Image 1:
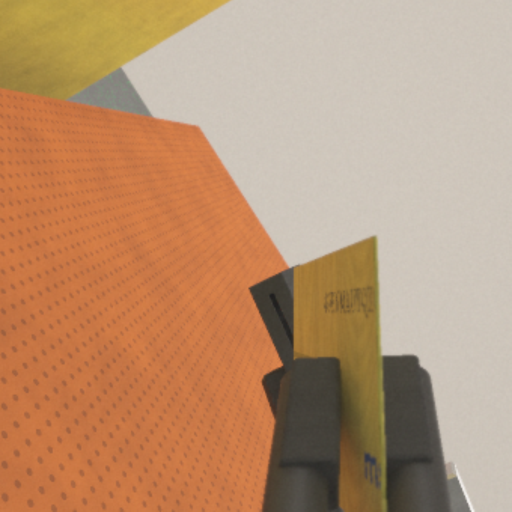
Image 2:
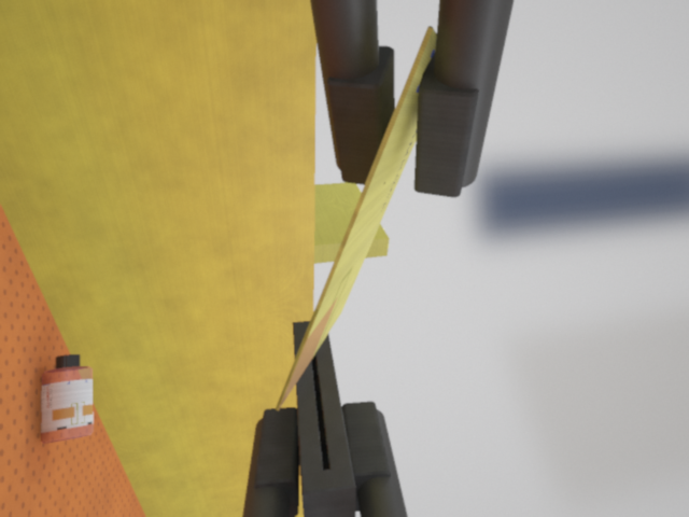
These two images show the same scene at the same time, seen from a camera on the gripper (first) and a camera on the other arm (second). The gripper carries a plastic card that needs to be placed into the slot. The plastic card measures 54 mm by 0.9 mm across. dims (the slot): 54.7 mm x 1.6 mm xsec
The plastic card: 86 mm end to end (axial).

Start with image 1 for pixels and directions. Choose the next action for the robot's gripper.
Tilt the plastic card's rear end 19 deg to the left and 8 deg toward the bottom of the picture, pivoting on its tip. Roll it 25 deg anticlockwise, as seen from its rear end. Move the plastic card 3 mm to the right and 7 mm toward the bottom of the picture. Then guide it straight in.
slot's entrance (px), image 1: (306, 373)
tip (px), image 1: (294, 356)
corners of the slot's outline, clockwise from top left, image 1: (269, 297), (274, 295), (345, 451), (340, 453)
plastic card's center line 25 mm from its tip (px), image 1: (311, 362)
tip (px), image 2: (314, 352)
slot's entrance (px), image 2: (316, 385)
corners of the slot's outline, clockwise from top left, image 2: (308, 330), (312, 329), (329, 465), (322, 466)
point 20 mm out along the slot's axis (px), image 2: (314, 328)
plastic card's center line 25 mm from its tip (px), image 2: (344, 282)
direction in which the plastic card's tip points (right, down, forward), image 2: [-0.35, 0.85, 0.40]
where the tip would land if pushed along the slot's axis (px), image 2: (315, 368)
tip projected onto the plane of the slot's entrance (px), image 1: (297, 352)
